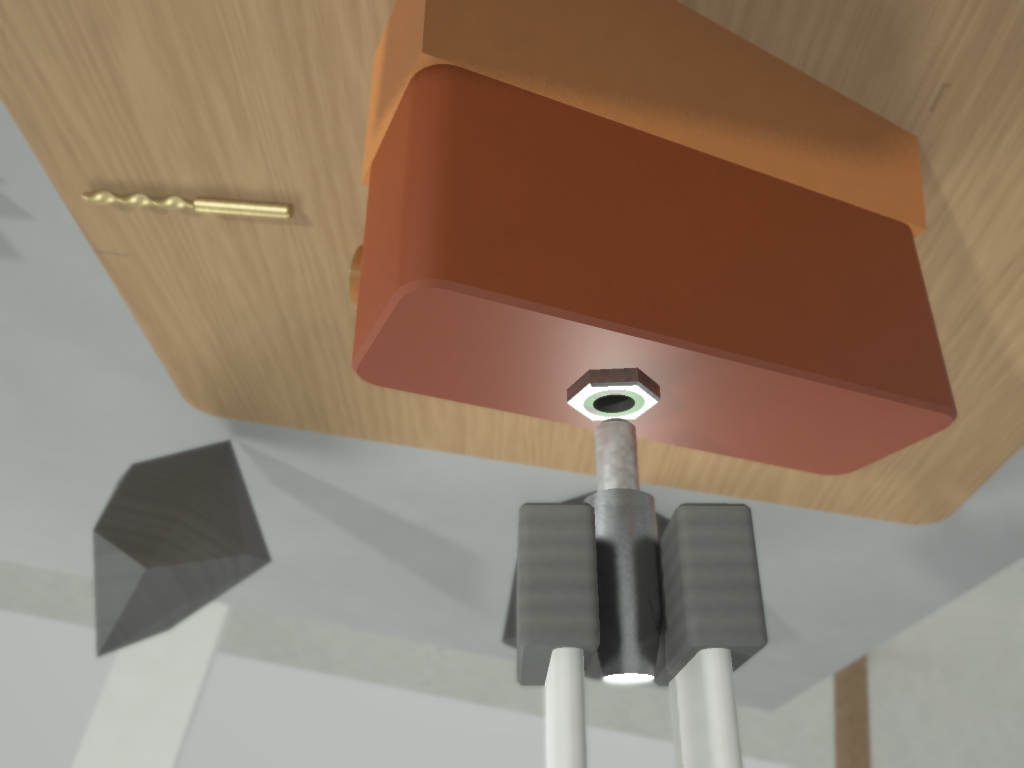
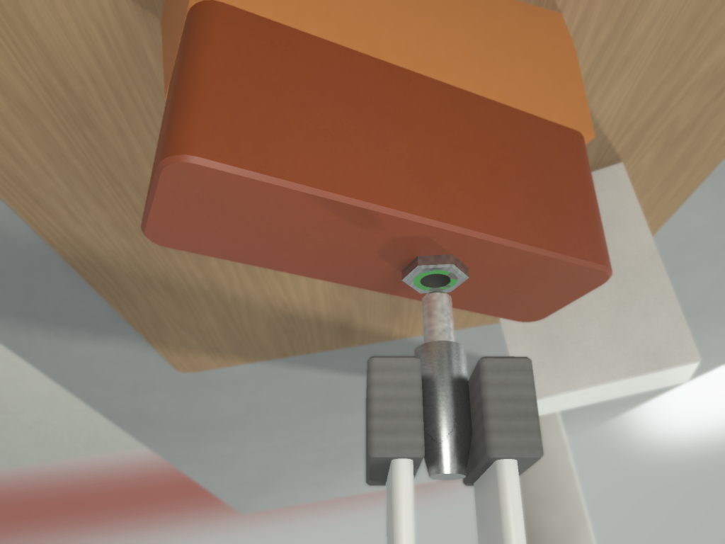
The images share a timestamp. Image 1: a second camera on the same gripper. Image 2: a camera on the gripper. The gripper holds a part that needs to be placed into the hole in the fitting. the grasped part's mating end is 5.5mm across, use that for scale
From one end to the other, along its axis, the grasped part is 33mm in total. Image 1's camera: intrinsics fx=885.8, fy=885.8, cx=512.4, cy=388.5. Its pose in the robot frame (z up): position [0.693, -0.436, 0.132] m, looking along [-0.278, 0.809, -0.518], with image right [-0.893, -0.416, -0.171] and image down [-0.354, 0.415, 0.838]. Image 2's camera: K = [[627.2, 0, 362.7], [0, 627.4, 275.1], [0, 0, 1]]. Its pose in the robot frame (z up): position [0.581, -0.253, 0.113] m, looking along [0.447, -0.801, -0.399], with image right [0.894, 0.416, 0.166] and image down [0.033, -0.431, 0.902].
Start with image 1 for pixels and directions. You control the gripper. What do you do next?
It's lined up and straight, so push it straight in.
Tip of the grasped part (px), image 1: (614, 423)
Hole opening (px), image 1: (613, 403)
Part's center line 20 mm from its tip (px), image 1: (622, 570)
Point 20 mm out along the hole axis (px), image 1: (621, 546)
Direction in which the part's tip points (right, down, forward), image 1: [0.00, -0.89, 0.46]
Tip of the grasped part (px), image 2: (436, 295)
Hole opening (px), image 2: (435, 280)
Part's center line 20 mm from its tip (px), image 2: (442, 399)
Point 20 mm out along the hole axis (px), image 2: (441, 382)
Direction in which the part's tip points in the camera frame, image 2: [0.00, -0.88, 0.48]
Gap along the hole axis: 3.0 mm
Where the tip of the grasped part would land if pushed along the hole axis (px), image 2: (435, 280)
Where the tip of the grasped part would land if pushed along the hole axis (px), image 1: (613, 403)
